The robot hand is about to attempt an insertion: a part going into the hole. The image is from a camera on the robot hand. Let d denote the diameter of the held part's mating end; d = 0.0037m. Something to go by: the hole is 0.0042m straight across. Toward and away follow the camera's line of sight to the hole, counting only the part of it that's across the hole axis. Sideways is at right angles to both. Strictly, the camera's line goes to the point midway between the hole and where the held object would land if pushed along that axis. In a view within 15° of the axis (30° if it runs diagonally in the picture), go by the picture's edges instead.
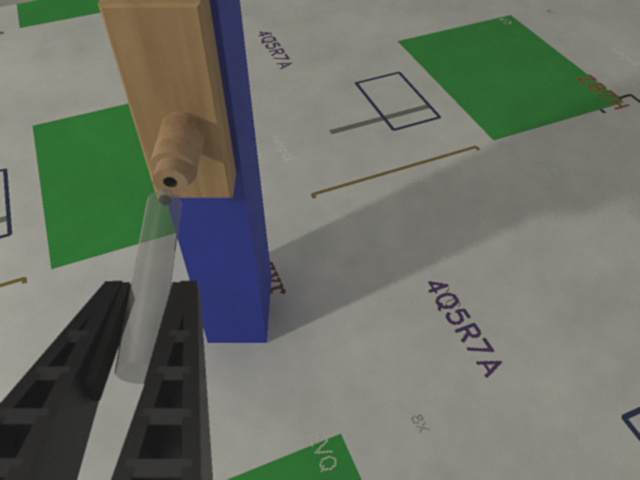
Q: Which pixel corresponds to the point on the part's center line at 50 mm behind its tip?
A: (142, 341)

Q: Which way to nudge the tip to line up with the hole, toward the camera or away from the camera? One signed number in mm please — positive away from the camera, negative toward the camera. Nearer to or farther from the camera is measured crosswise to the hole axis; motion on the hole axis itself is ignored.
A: 4

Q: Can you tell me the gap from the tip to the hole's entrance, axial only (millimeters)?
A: 8 mm

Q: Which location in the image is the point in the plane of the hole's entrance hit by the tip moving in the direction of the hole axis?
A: (171, 172)

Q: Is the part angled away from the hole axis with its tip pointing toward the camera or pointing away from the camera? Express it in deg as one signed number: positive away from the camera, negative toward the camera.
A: 1

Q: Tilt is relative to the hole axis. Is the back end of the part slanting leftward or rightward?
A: It slants rightward.

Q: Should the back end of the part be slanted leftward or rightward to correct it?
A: It should be slanted leftward.

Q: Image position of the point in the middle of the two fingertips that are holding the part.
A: (153, 289)

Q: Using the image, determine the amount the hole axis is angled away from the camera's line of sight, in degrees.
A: 45°

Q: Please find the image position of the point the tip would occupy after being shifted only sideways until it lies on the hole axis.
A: (165, 201)

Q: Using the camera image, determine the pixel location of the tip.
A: (166, 192)

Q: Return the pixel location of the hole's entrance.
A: (170, 182)

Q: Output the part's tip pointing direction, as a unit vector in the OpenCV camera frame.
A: [-0.06, -0.75, 0.66]

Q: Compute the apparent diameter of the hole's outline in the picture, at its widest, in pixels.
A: 14 px

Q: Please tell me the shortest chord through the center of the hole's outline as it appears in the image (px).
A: 10 px
